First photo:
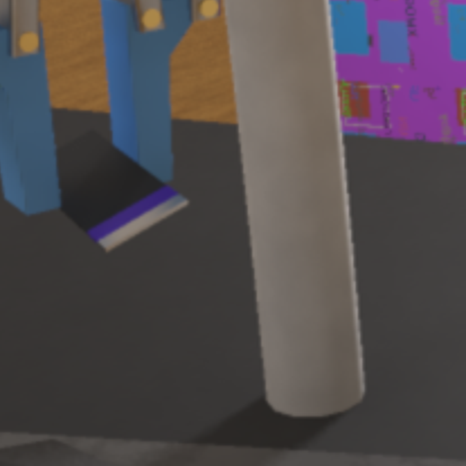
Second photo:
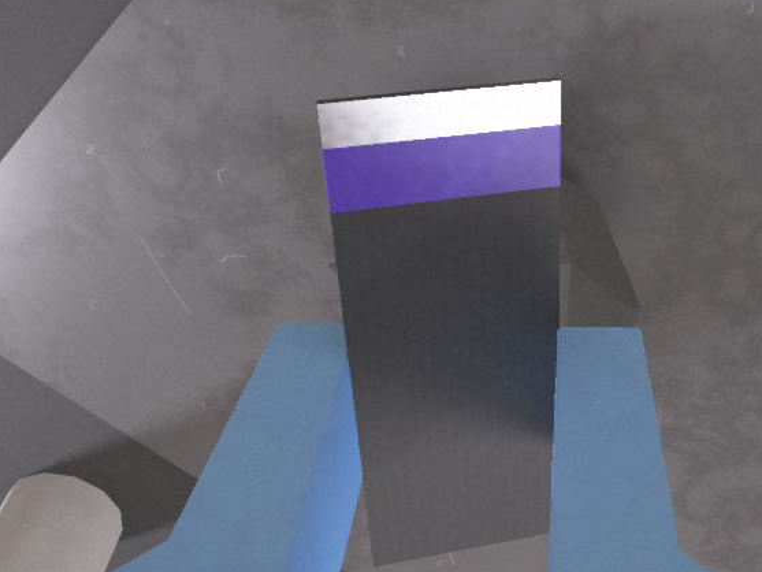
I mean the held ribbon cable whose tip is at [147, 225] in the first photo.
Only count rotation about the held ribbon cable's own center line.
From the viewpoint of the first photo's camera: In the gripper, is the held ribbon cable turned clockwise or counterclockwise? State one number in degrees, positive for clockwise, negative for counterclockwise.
-18
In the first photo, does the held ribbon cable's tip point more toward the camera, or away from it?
toward
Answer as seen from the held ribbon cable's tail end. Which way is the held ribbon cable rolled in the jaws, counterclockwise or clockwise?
clockwise
